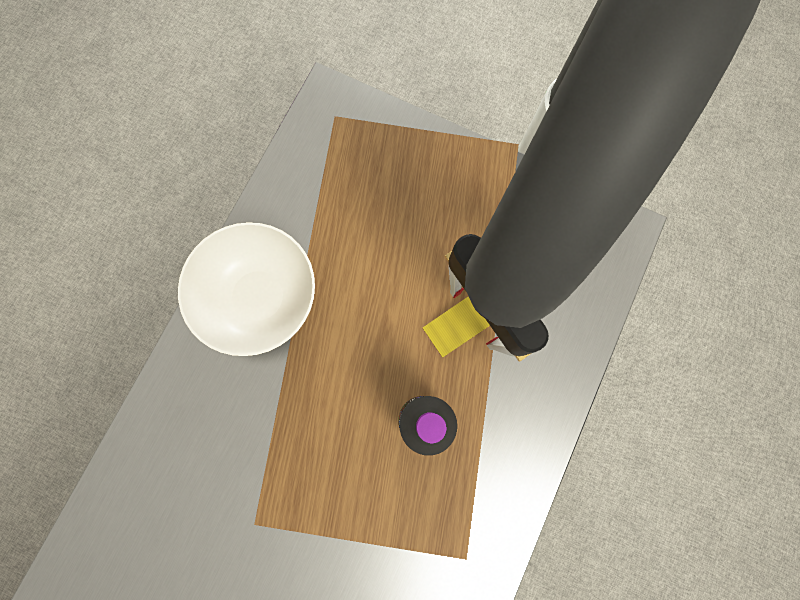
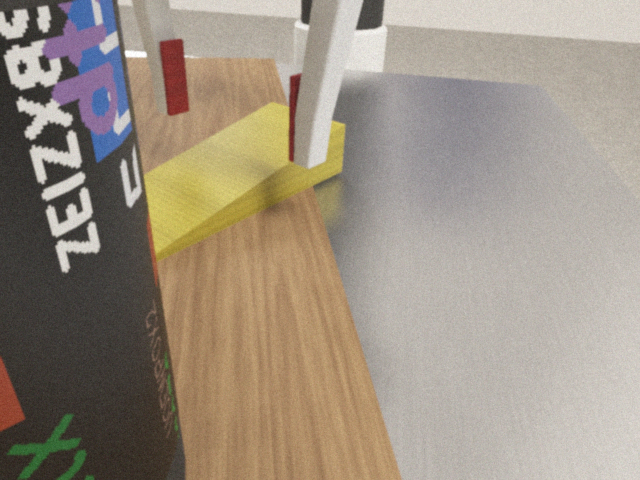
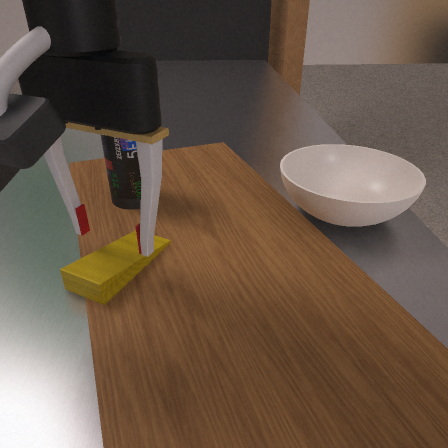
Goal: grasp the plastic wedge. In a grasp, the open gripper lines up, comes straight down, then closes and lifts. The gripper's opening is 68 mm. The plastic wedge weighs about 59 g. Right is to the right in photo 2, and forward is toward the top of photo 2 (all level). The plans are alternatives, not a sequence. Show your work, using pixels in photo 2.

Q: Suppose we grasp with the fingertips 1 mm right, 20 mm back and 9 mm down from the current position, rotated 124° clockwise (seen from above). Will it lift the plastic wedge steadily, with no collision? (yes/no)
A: Open fingertips: [137, 182] and [316, 168]
Their height above the table: 18 mm
Way in: clear.
Between the pads: nothing. They close 4 mm short of it.
Answer: no

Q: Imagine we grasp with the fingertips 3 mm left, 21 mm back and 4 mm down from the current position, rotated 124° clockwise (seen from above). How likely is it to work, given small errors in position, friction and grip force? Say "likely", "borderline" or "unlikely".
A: Open fingertips: [123, 171] and [306, 157]
Their height above the table: 23 mm
Way in: clear.
Between the pads: nothing. They close 9 mm short of it.
Answer: unlikely
